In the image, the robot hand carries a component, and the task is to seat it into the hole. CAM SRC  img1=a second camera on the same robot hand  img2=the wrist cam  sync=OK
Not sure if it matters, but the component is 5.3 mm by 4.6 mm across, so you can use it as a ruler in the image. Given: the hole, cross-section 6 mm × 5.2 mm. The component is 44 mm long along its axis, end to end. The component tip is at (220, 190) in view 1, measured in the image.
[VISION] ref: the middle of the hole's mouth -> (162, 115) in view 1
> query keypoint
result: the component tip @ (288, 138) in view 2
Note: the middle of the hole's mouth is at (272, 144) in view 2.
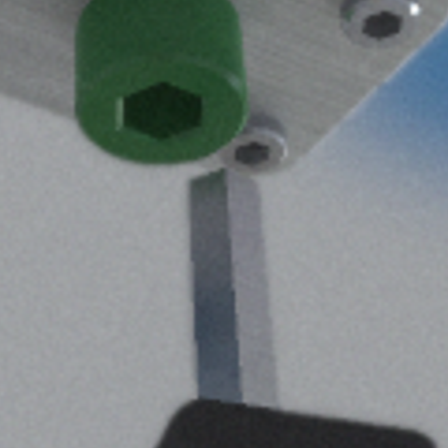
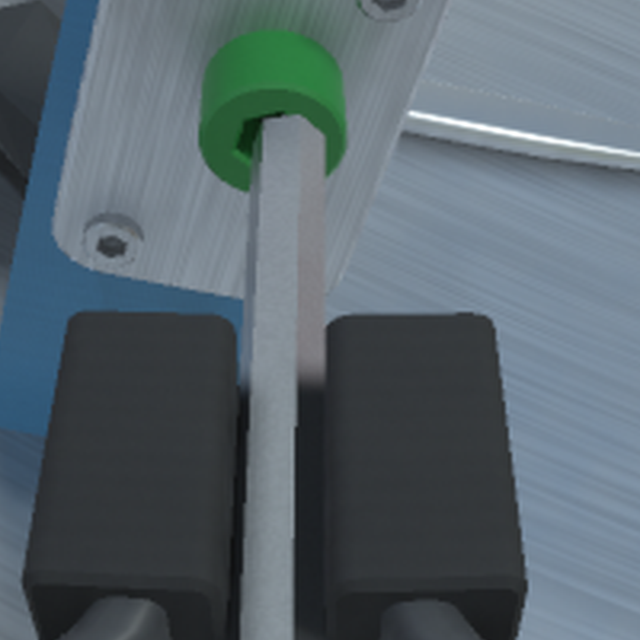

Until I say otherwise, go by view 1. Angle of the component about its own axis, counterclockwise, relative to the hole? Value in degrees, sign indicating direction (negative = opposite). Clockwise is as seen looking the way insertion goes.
-3
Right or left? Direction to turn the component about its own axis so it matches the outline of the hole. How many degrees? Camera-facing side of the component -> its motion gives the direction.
3 degrees left
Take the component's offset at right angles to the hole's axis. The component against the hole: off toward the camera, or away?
away
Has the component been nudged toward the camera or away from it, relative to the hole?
Away from it
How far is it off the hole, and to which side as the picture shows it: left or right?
3.5 mm to the right
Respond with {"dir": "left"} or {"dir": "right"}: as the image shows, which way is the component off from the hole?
{"dir": "right"}
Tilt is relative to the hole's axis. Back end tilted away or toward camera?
toward
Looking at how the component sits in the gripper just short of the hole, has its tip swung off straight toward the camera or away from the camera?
Its tip has swung 2° away from the camera.
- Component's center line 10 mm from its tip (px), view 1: (229, 322)
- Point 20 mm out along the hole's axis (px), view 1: (175, 390)
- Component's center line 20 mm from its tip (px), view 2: (283, 340)
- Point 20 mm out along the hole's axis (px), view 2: (273, 329)
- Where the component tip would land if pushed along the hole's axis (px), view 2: (287, 101)
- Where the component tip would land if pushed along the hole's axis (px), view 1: (216, 136)
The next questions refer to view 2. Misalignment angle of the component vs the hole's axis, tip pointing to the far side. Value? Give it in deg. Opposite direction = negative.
-1
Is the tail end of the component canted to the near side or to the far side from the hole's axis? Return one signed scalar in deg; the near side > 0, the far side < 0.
-1
